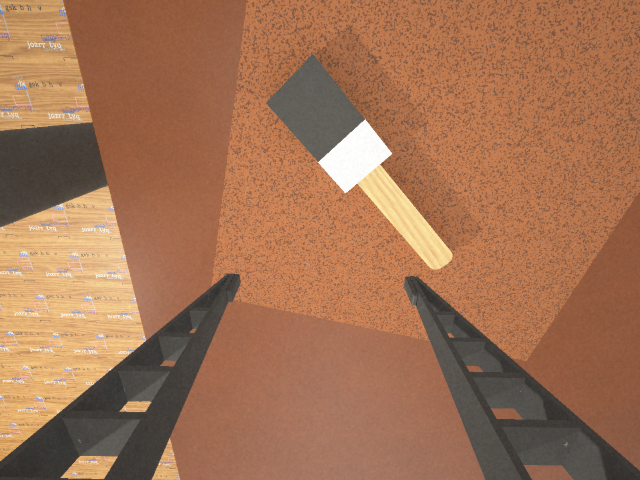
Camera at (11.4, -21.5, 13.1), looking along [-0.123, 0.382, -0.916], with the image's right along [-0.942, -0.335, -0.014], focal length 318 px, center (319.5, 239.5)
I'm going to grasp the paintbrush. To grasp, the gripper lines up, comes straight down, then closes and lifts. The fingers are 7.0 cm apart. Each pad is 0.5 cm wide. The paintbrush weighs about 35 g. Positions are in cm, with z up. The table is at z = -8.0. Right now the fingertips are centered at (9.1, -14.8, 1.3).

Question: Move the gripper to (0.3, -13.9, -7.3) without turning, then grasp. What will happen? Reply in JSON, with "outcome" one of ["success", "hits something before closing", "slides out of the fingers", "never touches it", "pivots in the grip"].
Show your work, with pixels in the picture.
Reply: Open fingertips: (384, 265) and (482, 266)
Their height above the table: 0.7 cm
Way in: clear.
The fingers overlap it by 0.5 cm from their tips.
They meet a corner or a slope.
That's too steep for friction to hold.
Answer: {"outcome": "slides out of the fingers"}

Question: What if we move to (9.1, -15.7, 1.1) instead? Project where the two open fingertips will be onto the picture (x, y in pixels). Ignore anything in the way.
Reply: (246, 260) and (411, 262)

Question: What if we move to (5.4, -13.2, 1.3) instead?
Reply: (311, 331) and (463, 334)
